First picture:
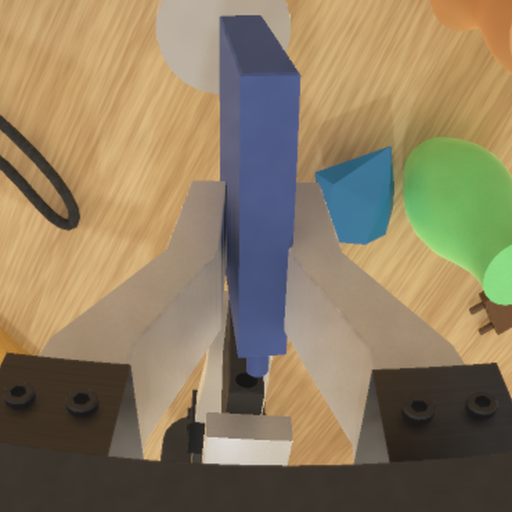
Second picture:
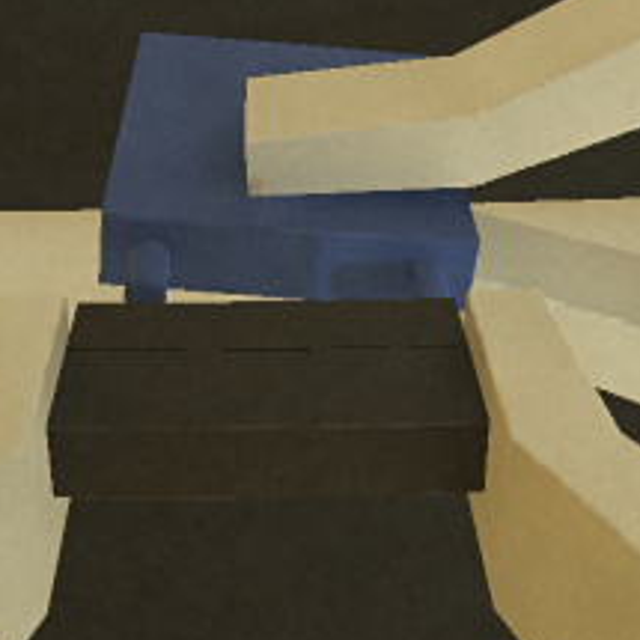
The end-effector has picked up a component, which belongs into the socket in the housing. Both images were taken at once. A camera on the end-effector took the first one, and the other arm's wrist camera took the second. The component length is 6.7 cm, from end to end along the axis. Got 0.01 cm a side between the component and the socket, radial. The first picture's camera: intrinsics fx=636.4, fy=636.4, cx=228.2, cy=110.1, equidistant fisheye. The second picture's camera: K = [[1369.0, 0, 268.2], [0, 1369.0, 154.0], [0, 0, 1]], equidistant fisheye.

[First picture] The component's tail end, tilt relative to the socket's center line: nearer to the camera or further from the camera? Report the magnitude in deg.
nearer, 1°
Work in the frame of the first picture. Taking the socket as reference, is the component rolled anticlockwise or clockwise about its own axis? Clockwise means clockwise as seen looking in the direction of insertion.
anticlockwise
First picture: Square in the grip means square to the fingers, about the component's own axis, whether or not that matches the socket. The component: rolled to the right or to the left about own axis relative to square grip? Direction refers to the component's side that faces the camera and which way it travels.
right
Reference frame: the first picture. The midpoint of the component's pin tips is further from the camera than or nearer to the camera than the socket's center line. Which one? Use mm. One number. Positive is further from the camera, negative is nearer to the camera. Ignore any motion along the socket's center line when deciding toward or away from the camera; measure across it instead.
-2
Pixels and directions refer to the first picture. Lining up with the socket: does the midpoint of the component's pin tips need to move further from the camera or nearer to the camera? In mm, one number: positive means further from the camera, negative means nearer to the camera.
2
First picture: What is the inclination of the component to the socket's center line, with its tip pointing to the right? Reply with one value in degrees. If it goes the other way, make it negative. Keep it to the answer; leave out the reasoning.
5
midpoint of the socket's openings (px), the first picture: (245, 334)
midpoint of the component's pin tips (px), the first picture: (248, 325)
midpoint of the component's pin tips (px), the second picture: (289, 310)
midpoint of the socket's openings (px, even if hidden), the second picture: (266, 332)
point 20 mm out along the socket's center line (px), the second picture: (265, 250)
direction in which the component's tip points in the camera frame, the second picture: [0.00, 0.44, -0.90]
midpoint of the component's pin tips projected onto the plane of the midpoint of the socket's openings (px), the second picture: (290, 332)
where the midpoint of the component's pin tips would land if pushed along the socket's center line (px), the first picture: (246, 341)
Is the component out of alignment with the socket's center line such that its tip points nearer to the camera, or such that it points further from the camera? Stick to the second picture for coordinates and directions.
further
